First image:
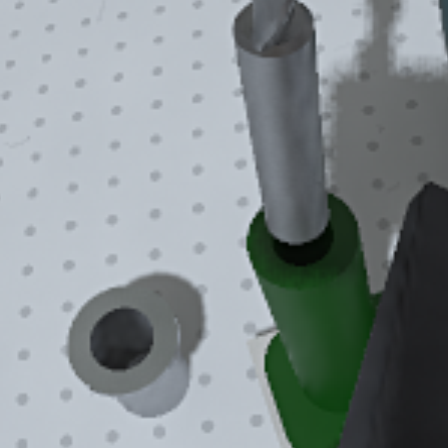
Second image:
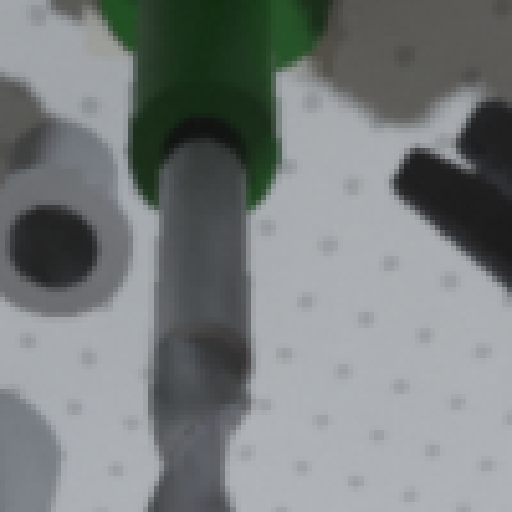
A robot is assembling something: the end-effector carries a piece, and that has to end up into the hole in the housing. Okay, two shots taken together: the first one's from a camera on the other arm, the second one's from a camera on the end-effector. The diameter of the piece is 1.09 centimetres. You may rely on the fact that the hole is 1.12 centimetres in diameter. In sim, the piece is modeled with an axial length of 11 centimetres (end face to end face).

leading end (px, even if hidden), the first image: (297, 218)
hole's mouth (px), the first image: (302, 237)
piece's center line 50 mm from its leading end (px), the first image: (272, 18)
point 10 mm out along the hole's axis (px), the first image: (294, 209)
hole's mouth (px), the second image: (203, 156)
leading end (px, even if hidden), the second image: (203, 179)
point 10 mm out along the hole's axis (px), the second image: (203, 193)
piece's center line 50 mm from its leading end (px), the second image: (201, 374)
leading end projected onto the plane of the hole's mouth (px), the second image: (203, 155)
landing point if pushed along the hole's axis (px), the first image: (302, 237)
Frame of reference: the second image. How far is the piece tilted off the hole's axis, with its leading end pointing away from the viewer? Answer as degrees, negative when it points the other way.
4
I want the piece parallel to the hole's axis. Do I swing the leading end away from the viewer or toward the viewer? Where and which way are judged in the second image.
toward
